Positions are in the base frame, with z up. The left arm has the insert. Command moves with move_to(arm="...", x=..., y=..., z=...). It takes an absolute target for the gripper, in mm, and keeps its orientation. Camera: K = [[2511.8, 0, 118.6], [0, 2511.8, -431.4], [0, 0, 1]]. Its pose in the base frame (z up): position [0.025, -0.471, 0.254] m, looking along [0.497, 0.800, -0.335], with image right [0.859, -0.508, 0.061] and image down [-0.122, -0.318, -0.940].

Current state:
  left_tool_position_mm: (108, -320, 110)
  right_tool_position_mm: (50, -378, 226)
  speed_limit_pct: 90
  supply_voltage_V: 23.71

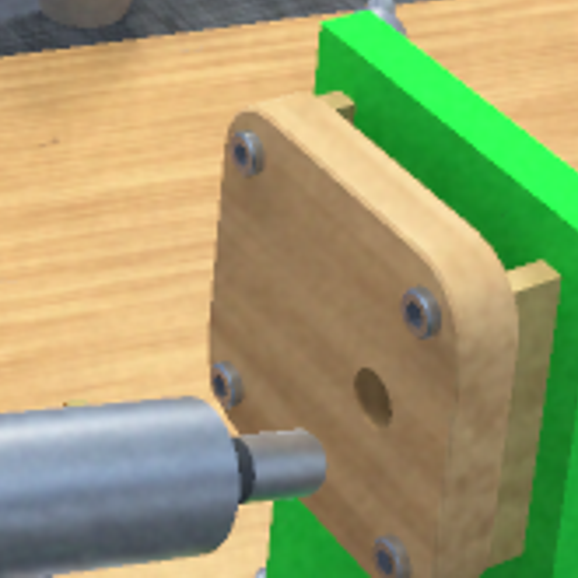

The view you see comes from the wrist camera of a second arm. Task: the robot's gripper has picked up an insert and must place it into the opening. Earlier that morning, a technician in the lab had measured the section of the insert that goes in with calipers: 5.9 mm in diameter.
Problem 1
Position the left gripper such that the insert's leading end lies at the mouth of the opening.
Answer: move_to(arm="left", x=122, y=-312, z=107)
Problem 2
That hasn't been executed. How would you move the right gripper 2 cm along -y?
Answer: move_to(arm="right", x=50, y=-398, z=226)
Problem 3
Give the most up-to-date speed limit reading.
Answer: 90%
